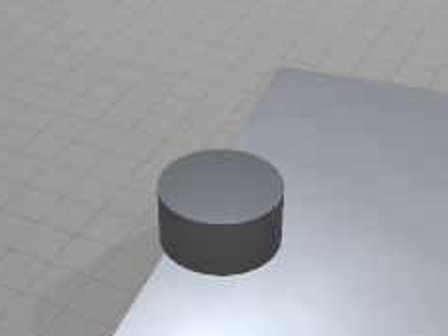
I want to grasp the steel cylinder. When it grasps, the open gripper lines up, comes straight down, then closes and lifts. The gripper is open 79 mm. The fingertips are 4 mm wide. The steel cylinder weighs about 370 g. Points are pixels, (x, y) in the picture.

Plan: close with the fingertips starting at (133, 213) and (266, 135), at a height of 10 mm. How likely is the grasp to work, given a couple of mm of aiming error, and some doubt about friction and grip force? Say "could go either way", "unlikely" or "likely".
unlikely
